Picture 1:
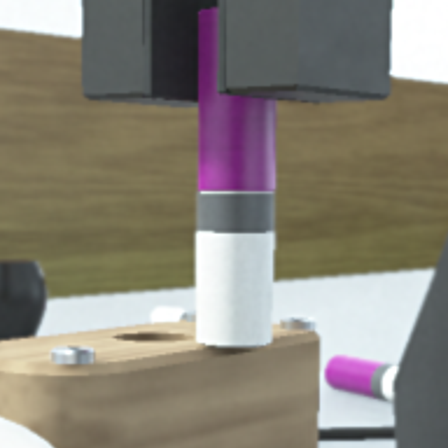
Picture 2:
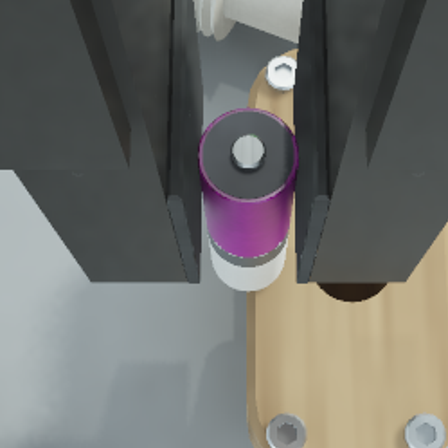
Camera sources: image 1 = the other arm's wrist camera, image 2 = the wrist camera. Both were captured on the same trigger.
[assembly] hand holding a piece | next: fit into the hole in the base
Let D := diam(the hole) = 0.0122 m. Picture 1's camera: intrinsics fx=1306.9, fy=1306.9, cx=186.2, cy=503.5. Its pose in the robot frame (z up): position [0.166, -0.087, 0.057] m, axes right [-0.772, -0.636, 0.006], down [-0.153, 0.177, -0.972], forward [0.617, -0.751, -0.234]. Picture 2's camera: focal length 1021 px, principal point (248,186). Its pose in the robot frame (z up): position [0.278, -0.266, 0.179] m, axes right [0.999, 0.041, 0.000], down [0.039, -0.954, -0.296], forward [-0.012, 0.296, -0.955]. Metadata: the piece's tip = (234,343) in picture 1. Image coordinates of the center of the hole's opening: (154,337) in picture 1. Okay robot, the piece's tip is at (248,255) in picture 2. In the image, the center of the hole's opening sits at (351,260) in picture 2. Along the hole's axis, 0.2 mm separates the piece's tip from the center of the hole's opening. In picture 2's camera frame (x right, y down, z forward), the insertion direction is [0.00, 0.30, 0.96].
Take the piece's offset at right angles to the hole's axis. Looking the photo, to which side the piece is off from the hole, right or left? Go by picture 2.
Left

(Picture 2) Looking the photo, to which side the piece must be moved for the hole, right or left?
Right

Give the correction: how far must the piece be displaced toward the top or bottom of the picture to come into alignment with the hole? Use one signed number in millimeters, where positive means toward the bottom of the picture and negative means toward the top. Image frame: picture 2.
+0.6 mm
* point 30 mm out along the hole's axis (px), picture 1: (154,125)
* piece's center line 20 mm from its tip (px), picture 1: (236,197)
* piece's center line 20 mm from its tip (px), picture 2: (248,217)
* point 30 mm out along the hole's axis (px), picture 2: (376,200)
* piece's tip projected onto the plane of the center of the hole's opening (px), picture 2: (248,255)
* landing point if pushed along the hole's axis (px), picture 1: (234,345)

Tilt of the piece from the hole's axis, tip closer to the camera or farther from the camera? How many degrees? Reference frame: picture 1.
0°

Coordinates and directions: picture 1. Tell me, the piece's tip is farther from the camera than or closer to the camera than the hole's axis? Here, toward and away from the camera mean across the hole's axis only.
closer
